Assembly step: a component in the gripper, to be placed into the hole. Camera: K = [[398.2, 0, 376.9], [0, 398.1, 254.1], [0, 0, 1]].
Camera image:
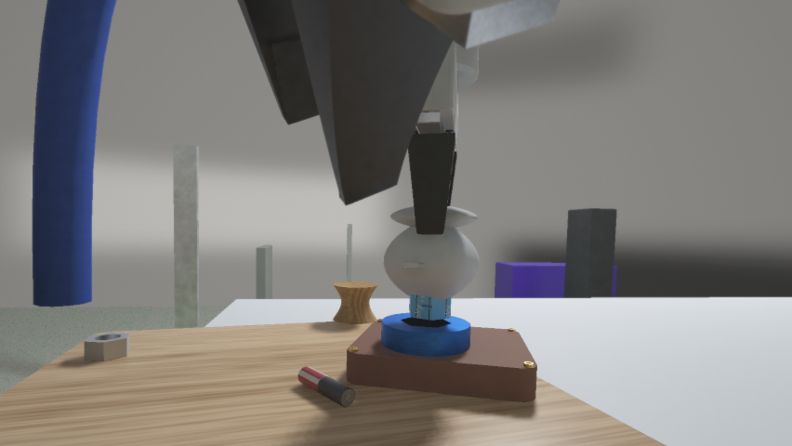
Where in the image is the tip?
(429, 315)
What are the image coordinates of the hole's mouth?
(425, 321)
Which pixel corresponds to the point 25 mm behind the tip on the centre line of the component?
(430, 279)
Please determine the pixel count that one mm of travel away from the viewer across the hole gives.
0.3
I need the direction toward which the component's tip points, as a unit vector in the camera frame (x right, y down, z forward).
[-0.03, 1.00, 0.07]
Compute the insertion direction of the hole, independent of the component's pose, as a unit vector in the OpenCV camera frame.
[-0.02, 1.00, 0.06]
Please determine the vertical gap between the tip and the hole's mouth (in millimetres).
4.4
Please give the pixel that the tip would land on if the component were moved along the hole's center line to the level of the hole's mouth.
(428, 321)
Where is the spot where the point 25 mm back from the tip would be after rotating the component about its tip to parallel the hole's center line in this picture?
(430, 279)
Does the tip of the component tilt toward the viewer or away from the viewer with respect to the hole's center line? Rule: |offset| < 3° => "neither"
neither
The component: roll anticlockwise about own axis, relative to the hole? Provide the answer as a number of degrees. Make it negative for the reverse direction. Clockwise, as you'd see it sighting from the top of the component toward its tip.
-19
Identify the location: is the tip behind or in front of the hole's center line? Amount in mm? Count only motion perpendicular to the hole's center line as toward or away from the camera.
Unclear from this view: somewhere between 11.0 mm in front and 2.0 mm behind. A closer look or another angle would help.
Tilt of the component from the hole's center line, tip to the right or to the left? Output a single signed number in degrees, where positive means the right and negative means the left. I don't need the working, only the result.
-1
